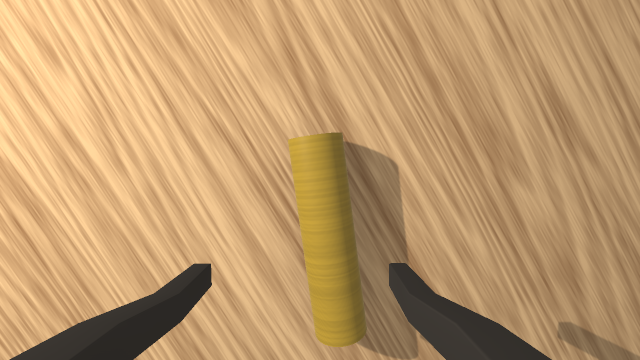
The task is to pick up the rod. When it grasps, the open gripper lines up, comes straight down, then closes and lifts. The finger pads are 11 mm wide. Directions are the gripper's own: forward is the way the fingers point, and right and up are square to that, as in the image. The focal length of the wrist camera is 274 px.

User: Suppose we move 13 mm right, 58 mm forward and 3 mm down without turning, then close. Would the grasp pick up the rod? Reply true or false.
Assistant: false
